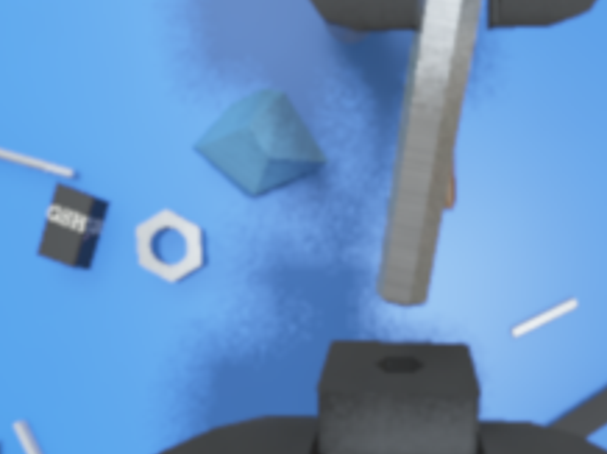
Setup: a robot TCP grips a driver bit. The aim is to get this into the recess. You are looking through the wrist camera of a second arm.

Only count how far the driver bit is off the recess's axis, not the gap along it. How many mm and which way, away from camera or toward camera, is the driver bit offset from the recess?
6.0 mm toward the camera.

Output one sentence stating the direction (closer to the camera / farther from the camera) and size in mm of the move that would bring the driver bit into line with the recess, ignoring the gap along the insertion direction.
Move it 6.0 mm farther from the camera.

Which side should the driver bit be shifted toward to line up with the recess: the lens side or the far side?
the far side

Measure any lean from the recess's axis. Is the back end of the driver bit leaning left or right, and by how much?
Right, 8.0°

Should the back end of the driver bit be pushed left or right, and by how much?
Left, 8.0°
